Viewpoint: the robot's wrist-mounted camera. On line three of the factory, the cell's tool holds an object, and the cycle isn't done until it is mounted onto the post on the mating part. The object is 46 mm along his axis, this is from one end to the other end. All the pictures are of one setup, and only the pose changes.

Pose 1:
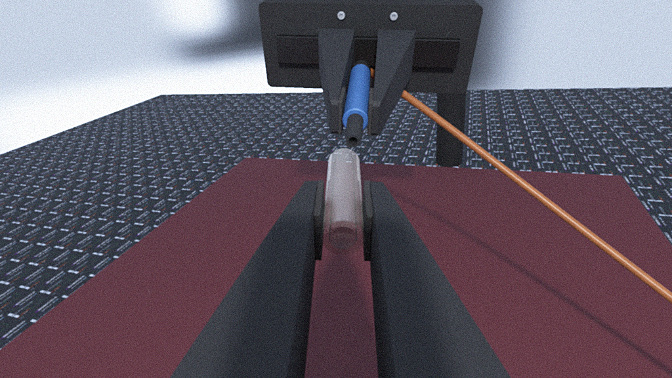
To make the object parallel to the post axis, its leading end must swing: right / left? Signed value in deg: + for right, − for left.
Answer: +3

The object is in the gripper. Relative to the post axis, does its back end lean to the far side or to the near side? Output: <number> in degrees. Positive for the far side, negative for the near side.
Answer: -5

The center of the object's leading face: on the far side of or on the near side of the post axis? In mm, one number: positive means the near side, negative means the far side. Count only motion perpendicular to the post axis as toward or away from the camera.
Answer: -3.1

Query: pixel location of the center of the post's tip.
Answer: (353, 141)

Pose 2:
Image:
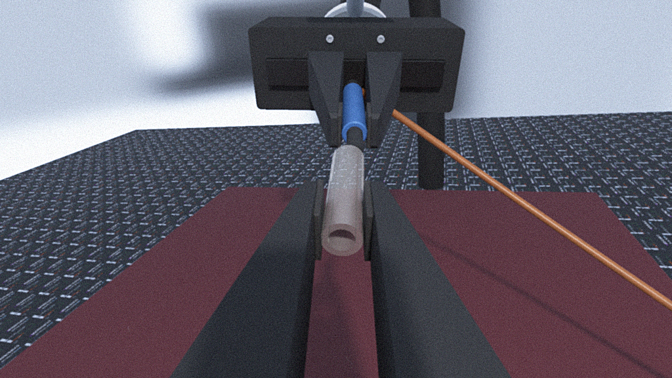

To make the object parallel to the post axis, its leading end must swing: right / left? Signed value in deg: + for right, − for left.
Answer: -3

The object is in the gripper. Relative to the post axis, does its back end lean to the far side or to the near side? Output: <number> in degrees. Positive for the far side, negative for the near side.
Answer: +3

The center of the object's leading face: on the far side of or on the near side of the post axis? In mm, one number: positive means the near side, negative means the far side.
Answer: +1.5

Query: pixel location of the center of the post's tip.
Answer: (355, 152)

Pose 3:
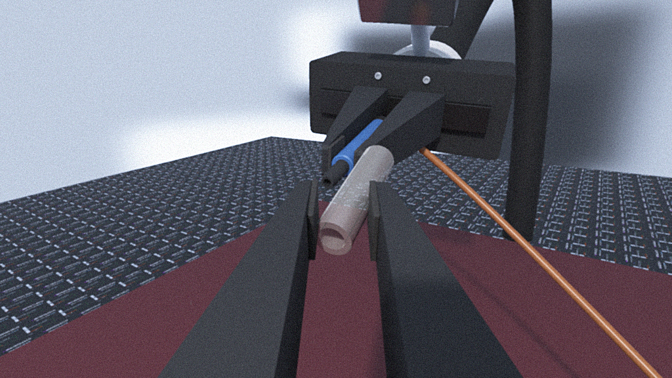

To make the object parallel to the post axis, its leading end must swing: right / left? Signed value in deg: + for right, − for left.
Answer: 0

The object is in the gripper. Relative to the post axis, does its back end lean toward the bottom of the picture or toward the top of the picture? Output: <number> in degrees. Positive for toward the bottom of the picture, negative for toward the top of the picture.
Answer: +8

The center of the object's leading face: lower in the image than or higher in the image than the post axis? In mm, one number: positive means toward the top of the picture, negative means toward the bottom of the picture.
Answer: +17.8

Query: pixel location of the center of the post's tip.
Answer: (327, 182)

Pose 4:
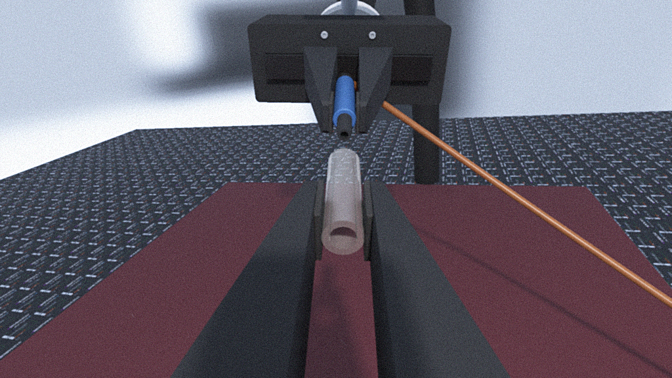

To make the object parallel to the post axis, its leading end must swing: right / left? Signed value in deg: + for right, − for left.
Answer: 0

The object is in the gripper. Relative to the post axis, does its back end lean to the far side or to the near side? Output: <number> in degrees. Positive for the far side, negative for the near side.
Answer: 0

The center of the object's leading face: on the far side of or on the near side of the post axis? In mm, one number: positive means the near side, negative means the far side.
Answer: 0.0

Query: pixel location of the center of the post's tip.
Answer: (344, 135)

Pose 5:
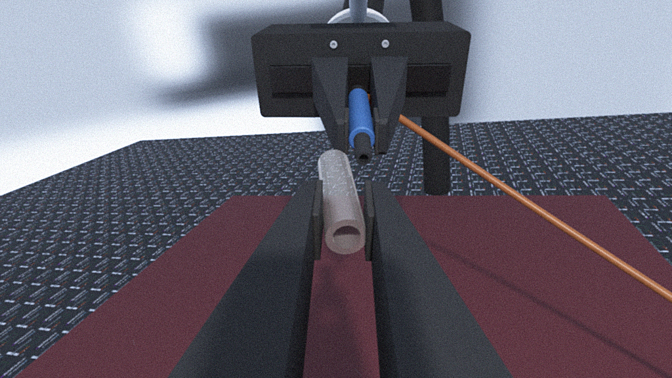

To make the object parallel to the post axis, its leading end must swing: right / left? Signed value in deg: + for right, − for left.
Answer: +6

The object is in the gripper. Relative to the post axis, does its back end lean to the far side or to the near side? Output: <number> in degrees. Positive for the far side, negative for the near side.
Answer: 0

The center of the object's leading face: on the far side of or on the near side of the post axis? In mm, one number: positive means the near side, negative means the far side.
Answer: -0.4

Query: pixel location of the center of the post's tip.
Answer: (363, 158)

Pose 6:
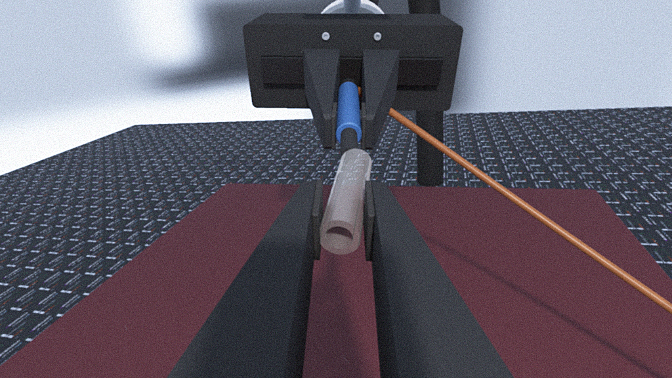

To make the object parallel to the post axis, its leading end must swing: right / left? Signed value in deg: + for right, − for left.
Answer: -7

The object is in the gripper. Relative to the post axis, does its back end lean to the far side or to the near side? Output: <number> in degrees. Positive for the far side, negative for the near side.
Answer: -1

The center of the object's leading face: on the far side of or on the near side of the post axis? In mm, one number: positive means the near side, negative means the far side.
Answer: -0.7

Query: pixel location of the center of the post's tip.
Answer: (349, 154)
